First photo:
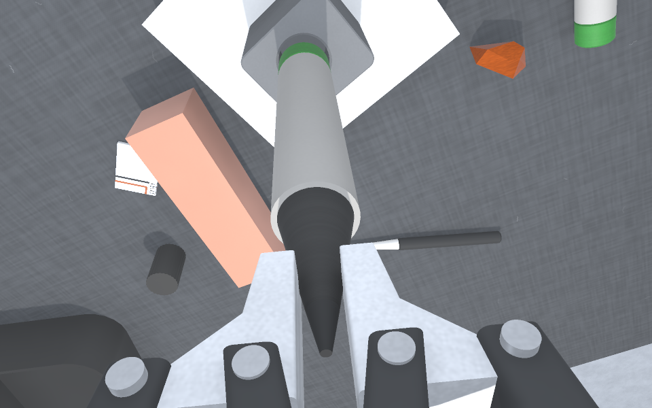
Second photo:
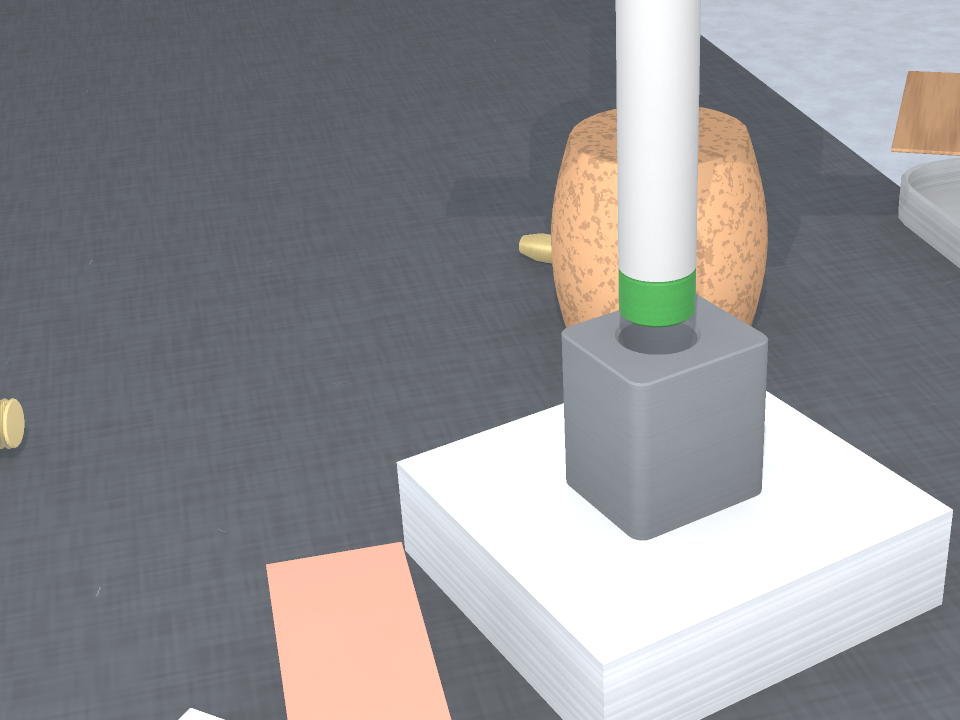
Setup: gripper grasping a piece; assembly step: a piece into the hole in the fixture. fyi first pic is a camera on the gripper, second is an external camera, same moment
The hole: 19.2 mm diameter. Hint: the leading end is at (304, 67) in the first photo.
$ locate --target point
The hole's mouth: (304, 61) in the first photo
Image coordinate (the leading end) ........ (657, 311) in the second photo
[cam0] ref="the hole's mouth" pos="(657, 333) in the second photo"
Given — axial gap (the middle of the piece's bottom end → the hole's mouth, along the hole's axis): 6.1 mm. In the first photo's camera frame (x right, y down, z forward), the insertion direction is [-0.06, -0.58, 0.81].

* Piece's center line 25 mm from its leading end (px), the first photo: (306, 93)
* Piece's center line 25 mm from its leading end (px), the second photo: (657, 217)
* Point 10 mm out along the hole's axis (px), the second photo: (657, 297)
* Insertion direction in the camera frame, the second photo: [0.06, 0.87, 0.48]
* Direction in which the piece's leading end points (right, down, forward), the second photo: [0.05, 0.87, 0.48]
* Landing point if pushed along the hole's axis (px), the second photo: (656, 333)
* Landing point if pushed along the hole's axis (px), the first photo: (303, 61)
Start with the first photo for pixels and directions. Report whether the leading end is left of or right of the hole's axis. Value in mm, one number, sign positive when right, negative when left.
-0.2
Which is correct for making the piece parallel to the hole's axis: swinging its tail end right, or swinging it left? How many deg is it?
0°
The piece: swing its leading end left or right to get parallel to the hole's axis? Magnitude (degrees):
0°
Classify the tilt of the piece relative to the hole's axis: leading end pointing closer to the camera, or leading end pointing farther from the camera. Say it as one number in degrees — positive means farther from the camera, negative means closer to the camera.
0
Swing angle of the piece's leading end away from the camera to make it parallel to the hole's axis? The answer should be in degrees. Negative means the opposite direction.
0
